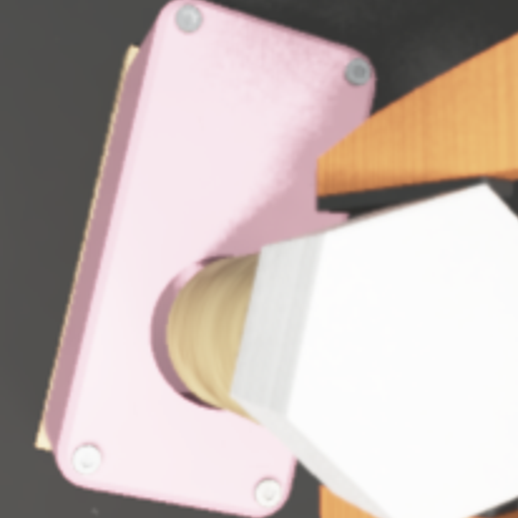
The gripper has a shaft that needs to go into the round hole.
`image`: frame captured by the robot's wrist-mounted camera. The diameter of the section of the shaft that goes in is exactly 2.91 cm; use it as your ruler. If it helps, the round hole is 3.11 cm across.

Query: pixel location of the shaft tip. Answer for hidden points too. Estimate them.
(239, 332)

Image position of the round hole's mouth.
(226, 333)

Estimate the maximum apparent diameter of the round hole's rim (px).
156

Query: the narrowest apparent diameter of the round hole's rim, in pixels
149

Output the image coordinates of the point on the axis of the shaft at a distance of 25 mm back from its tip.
(280, 337)

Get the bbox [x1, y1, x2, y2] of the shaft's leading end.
[175, 266, 302, 398]

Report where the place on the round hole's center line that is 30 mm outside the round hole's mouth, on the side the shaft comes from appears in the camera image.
(271, 338)

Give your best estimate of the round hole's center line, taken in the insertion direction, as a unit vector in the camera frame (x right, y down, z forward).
[-0.26, 0.03, 0.96]

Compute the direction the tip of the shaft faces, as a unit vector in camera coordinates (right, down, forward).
[-0.26, 0.03, 0.96]

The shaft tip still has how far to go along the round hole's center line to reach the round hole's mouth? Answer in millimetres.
Can't tell exactly when looking along the axis: roughly 0 to 18 mm. A side view would help.

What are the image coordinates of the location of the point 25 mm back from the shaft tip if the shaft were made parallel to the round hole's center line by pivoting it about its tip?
(280, 337)

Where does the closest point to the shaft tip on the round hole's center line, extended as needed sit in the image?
(236, 334)

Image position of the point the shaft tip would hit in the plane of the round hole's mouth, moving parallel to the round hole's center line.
(229, 331)

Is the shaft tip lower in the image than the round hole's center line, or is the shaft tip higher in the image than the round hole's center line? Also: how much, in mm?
0 mm

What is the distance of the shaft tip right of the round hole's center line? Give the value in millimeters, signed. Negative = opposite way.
1

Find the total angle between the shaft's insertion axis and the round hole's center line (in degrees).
0.1
